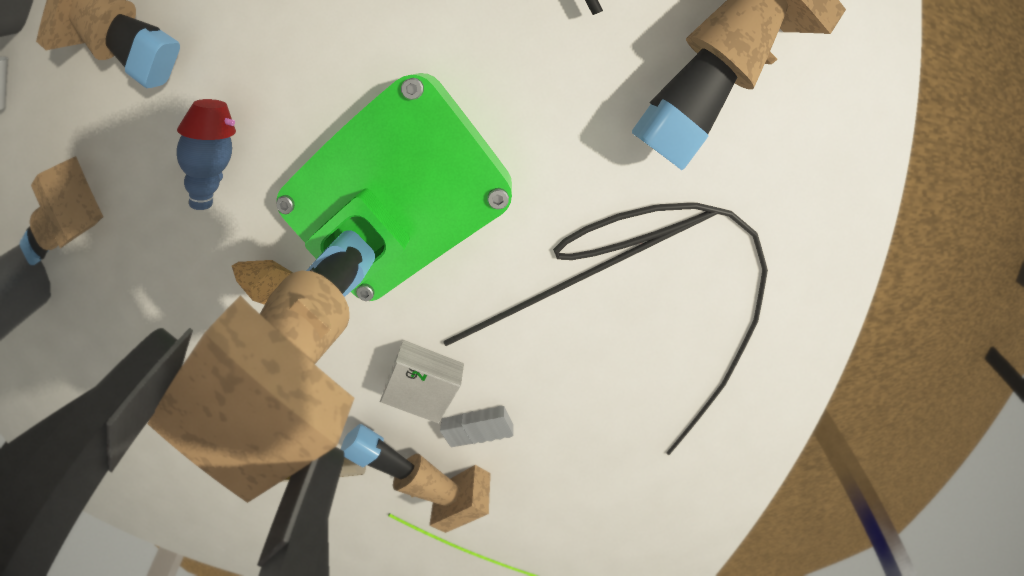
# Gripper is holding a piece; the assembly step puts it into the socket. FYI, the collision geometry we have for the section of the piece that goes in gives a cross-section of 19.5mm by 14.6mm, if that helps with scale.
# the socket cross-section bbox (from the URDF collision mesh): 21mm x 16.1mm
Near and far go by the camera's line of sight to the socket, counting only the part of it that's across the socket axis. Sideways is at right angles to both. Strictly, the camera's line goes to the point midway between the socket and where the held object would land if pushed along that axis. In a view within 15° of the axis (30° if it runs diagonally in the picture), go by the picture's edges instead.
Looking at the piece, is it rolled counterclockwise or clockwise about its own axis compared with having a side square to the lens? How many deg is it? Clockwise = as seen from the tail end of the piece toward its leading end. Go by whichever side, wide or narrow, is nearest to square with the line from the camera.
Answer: 7.4 degrees clockwise
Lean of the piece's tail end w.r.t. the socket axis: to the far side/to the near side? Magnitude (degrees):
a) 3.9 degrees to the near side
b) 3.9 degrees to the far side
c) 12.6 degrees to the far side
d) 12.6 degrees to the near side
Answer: a
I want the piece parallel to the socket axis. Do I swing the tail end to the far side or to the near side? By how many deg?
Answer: 3.9 degrees to the far side
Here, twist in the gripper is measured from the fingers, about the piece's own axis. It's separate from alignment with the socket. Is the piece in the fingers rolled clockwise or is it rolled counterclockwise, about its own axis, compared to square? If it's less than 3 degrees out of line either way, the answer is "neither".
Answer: clockwise
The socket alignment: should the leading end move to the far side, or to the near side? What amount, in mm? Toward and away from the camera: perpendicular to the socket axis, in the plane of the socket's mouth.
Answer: 4 mm to the near side
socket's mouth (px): (352, 247)
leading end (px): (346, 257)
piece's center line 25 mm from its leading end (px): (320, 292)
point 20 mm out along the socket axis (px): (330, 276)
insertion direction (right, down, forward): [0.00, -0.51, 0.86]
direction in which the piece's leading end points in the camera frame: [-0.03, -0.46, 0.89]
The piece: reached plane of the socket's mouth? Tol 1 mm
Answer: yes
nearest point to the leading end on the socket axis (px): (351, 248)
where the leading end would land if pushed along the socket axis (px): (347, 256)
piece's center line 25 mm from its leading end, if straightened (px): (319, 297)
